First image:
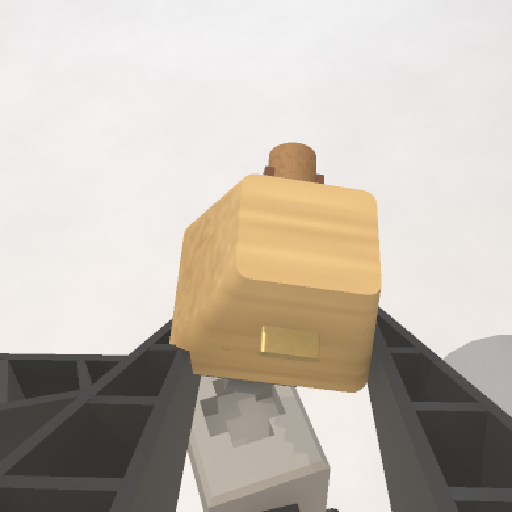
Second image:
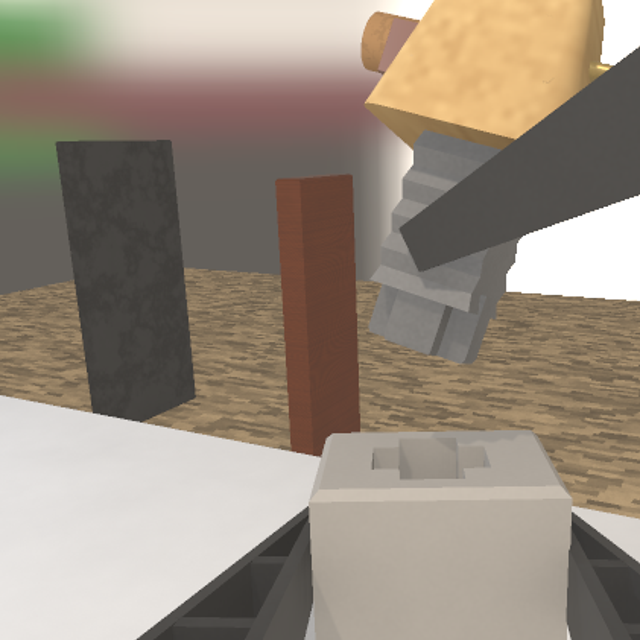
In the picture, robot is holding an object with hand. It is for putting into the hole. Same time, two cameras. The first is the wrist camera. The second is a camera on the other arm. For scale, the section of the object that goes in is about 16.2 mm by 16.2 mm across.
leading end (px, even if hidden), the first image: (243, 357)
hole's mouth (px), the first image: (242, 407)
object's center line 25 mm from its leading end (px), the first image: (266, 314)
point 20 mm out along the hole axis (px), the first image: (238, 356)
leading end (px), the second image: (421, 348)
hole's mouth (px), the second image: (429, 457)
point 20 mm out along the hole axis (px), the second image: (428, 335)
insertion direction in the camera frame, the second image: [0.02, 0.97, 0.23]
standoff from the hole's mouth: 18 mm
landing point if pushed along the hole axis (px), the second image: (422, 454)
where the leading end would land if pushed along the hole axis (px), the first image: (246, 401)
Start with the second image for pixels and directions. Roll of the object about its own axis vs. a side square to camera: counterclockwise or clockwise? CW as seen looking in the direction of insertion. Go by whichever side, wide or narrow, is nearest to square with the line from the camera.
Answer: clockwise
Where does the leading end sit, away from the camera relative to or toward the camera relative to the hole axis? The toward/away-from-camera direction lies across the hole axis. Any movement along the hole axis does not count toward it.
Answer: away
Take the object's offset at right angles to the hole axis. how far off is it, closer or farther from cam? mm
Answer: farther, 1 mm
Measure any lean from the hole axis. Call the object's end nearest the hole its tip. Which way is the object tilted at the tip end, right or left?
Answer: Left
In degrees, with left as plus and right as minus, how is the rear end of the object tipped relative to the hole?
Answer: -19°
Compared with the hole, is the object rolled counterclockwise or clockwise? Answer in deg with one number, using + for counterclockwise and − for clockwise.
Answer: -20
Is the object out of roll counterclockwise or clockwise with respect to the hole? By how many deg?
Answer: clockwise, 20 degrees
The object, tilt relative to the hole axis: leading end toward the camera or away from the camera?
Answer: toward
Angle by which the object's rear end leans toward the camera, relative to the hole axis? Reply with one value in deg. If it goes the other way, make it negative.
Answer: -8
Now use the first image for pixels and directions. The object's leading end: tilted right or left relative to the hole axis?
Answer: left
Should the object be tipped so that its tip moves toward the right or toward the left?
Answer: Its tip should move toward the right.
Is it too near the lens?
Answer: No
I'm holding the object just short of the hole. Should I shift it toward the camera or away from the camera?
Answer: I should shift it toward the camera.
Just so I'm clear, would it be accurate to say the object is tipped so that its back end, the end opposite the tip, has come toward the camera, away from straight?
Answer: Yes
